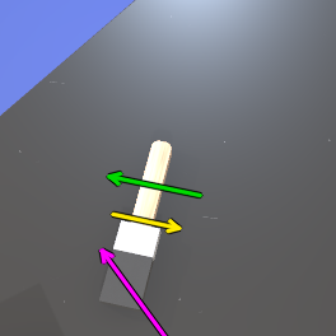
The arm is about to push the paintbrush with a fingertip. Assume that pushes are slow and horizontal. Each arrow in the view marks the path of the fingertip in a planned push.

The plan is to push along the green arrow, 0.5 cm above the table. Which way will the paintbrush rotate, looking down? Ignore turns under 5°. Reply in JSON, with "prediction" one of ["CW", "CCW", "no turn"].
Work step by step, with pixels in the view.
The push goes from [200, 195] to [109, 176].
In the view, it goes mostly left.
The center of mass is at [140, 231].
The push's line passes above the center of mass.
Pushing left, above the center of mass, turns it counterclockwise.
Answer: {"prediction": "CCW"}
